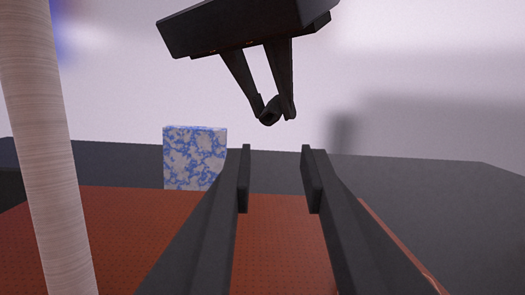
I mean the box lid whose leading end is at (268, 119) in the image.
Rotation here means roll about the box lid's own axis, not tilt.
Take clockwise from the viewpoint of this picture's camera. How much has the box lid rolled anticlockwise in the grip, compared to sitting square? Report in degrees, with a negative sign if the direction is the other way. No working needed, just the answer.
31
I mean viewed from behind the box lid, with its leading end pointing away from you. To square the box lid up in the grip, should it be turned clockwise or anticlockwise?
Anticlockwise
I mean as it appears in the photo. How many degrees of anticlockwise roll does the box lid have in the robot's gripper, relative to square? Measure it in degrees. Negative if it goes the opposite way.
31
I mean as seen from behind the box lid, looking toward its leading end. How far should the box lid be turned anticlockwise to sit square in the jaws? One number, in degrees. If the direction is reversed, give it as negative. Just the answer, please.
31
